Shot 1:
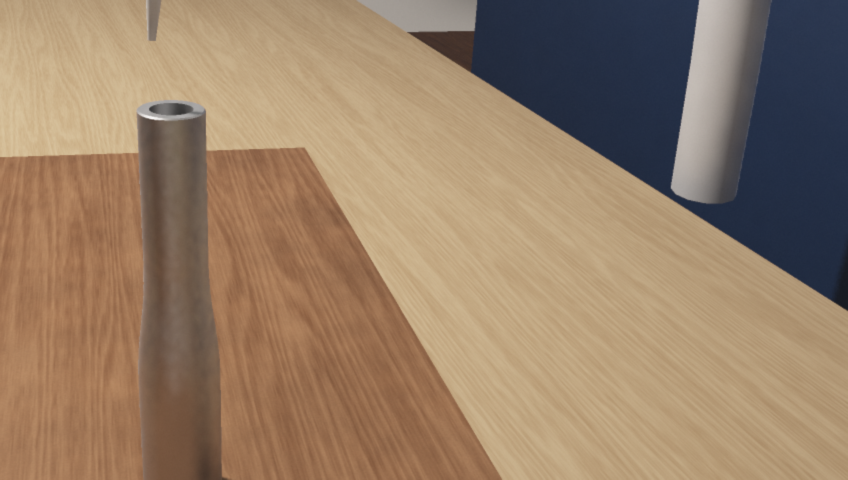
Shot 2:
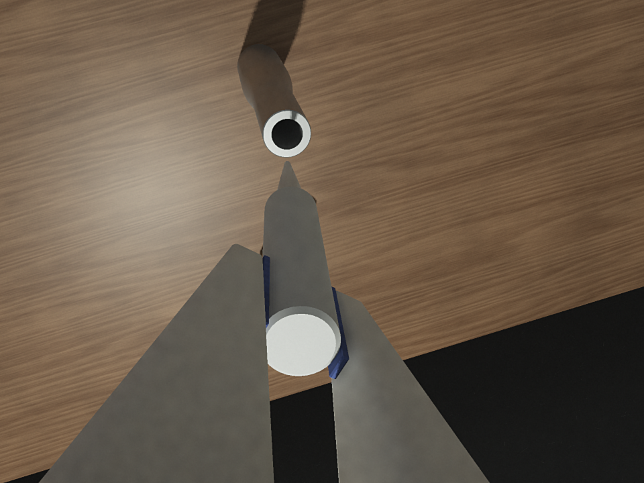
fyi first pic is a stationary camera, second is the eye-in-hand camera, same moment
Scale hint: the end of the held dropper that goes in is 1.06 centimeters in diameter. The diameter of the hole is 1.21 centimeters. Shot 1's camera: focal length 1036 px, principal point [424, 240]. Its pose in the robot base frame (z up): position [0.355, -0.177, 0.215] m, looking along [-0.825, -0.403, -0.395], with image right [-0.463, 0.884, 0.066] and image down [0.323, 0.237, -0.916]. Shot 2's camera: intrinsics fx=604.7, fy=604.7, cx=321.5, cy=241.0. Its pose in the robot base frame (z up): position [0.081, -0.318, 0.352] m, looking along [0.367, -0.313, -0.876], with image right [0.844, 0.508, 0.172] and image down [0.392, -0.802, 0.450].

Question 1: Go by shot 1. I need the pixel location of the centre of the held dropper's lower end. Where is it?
[151, 40]
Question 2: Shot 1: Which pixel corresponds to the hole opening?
[171, 109]
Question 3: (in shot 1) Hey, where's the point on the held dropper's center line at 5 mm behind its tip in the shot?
[152, 21]
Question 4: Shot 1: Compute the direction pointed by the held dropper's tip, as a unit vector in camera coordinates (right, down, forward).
[-0.12, 0.95, 0.30]
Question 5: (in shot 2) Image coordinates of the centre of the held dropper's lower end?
[287, 163]
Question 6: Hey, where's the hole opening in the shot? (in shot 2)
[287, 134]
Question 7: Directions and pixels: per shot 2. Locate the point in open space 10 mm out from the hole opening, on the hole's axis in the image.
[290, 142]
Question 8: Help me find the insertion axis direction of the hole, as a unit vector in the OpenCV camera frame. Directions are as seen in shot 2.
[-0.17, -0.45, 0.88]
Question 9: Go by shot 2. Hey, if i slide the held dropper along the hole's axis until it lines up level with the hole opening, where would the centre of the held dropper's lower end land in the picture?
[281, 147]
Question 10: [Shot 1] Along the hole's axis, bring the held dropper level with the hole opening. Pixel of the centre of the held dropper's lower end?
[154, 105]
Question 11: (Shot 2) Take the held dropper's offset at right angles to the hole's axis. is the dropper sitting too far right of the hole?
no
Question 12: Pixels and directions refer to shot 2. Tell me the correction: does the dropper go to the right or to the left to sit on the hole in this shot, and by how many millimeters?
To the right, 3.8 millimeters
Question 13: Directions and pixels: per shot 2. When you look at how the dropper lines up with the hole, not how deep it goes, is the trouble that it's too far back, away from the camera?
Yes
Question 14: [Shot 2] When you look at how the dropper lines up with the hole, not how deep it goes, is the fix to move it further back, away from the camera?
No
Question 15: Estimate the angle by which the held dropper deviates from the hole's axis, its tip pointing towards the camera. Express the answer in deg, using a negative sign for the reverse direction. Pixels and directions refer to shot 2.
-5
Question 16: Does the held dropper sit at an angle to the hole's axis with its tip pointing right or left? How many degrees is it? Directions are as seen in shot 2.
right, 4°
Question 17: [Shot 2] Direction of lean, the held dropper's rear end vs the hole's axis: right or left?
left
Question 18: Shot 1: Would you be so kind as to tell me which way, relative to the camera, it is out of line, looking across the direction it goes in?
Away from the camera
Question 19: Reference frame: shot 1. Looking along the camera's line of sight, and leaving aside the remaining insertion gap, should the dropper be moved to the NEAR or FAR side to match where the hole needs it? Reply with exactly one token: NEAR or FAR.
NEAR
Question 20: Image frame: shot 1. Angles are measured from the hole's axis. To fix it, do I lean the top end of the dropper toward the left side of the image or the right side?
Left side
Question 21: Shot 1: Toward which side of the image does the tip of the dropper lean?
Left
